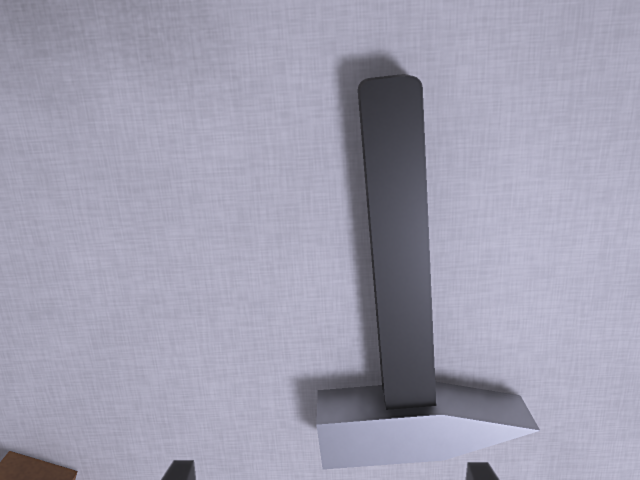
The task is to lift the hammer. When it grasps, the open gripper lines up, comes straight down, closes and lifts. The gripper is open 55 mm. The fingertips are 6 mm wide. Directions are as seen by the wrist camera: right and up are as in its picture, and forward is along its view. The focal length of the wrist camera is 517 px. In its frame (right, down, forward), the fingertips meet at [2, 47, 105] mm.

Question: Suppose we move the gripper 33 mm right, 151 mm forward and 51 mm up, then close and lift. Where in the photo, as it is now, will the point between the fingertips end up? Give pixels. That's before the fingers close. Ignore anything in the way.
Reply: [389, 232]

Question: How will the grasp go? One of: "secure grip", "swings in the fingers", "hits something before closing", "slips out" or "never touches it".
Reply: swings in the fingers

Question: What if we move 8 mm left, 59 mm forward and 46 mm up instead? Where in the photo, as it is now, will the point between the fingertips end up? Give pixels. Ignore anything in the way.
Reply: [301, 242]

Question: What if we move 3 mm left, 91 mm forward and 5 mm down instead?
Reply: [317, 377]

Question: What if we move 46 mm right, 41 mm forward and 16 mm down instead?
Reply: [491, 464]

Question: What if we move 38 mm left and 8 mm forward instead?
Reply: [157, 455]
